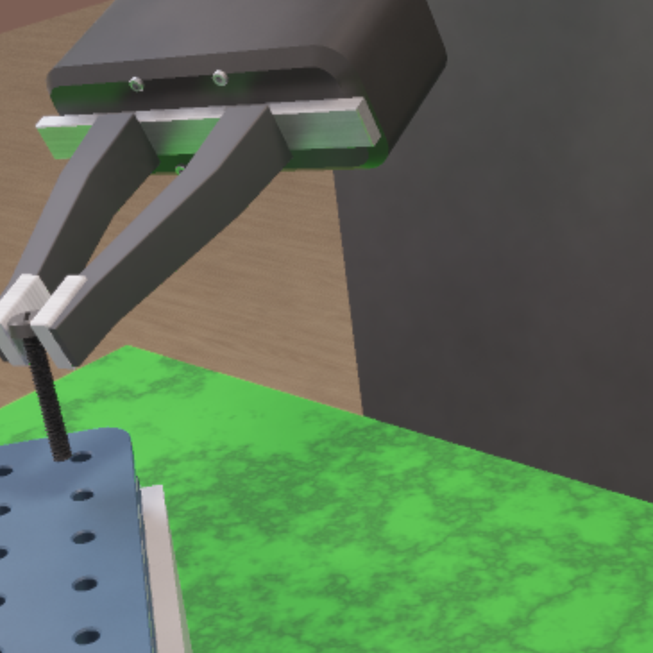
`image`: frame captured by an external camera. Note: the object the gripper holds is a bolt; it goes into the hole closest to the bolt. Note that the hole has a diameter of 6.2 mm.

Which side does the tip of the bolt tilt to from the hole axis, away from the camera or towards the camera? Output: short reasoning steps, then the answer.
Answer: If it were straight, the bolt would be seen about 63° from end-on
It's seen about 69° from end-on
Its rear end leans 69 - 63 = 6° away from the camera, so its tip points towards the camera
=> Towards
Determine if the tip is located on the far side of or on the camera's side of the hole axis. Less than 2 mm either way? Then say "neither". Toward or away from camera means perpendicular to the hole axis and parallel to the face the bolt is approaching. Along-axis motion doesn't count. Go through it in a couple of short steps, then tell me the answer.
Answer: Tip at (62, 458), hole at (82, 494)
Gap along the axis ≈ 11.3 mm
Pushed straight in, it lands at (70, 492)
Its miss has a component of 5.0 px away from the camera
Scale that way ≈ 1.63 px/mm
Offset = 5.0 / 1.63 = 3.1 mm
=> Far side
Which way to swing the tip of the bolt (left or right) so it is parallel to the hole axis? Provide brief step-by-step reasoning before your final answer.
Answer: Tip at (62, 458)
30 mm back along its center line: (38, 361)
If it were straight, that would be at (43, 364)
The difference has a component of 4.7 px left
At about 3.62 px/mm, that's 4.7 / 3.62 = 1.3 mm
Its rear end leans asin(1.3 / 30) = 2° that way, so its tip points right
=> Left
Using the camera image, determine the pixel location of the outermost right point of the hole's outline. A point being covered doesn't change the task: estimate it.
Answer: (93, 492)
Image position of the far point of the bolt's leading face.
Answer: (62, 454)
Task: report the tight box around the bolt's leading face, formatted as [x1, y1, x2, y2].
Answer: [53, 453, 72, 462]
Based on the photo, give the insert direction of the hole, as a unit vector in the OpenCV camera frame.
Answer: [0.12, 0.92, 0.36]
